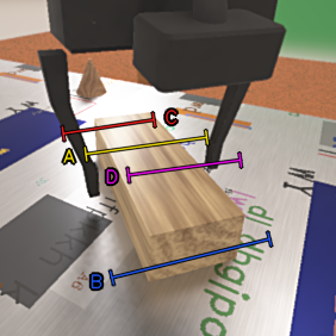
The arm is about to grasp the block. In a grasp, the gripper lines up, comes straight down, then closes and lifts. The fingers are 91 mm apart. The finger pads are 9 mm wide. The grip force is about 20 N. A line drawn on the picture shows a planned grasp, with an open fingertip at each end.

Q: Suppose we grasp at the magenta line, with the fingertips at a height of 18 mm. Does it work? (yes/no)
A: no
